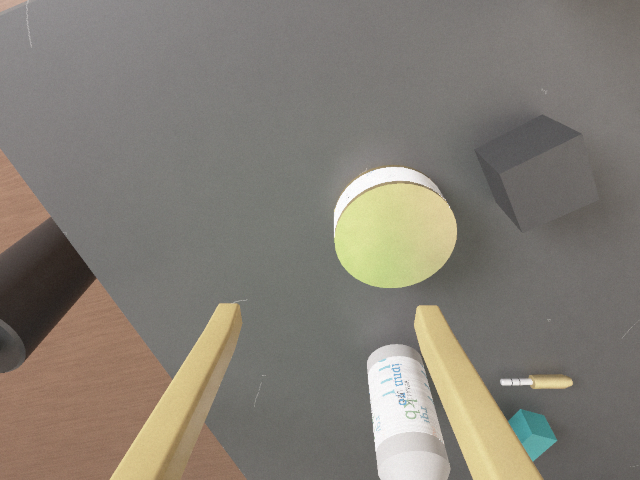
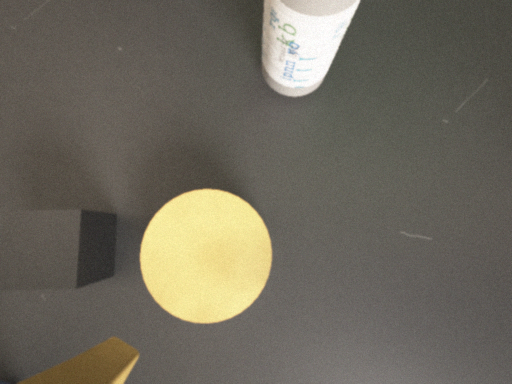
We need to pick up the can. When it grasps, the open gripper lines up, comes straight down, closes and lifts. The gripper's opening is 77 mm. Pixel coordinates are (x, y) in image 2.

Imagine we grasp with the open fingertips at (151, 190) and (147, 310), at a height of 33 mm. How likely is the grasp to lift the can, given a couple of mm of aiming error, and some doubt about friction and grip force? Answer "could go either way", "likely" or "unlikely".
unlikely
